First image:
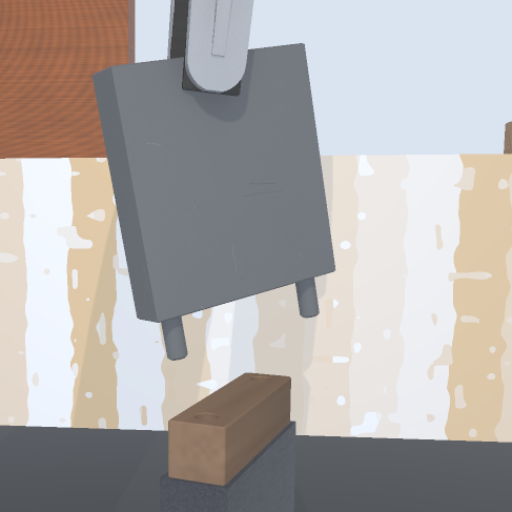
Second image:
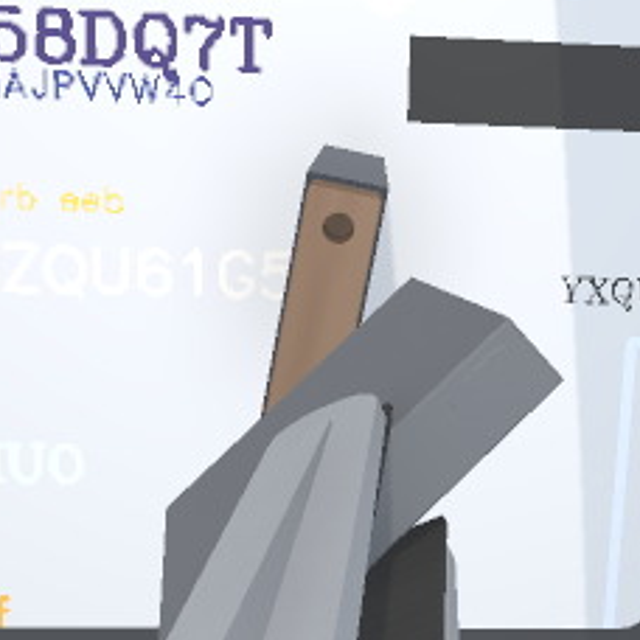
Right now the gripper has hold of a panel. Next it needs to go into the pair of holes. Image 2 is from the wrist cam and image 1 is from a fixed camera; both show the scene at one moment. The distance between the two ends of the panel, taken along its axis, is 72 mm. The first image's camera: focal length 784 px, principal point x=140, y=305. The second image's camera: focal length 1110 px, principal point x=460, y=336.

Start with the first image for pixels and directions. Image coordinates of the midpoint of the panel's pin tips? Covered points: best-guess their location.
x=247, y=336

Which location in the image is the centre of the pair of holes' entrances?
x=236, y=395

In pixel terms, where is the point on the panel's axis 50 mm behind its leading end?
x=216, y=145

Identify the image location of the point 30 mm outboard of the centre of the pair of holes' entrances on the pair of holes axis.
x=238, y=279

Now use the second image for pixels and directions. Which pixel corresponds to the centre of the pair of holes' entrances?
x=316, y=338

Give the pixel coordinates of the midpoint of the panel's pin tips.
x=304, y=399

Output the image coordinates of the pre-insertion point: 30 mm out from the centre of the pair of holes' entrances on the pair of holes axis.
x=308, y=379

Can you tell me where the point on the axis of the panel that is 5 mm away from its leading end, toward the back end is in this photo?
x=307, y=405

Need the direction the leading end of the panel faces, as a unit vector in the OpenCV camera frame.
[-0.24, -0.13, 0.96]

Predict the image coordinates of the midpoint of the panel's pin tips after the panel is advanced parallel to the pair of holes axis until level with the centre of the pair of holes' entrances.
x=309, y=378

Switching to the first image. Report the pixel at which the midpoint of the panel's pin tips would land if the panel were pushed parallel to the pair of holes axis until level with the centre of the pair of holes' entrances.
x=246, y=389

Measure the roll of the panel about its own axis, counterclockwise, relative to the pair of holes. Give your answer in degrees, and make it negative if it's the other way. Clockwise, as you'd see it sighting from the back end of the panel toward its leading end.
-36

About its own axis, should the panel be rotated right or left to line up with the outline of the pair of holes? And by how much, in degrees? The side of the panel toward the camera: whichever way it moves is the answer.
Right, 36 deg

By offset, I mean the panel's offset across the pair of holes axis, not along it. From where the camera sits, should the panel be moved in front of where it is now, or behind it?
in front

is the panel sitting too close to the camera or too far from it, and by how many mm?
too far from the camera, 7.8 mm

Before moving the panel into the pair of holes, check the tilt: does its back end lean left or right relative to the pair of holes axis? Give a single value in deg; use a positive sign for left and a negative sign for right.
10

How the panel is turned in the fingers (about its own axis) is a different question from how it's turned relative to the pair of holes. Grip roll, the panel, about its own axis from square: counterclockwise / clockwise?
Counterclockwise

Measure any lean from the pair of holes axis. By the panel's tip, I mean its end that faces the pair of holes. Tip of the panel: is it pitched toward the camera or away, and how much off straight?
Away, 4°

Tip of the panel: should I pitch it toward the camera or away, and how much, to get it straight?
Toward, 4°
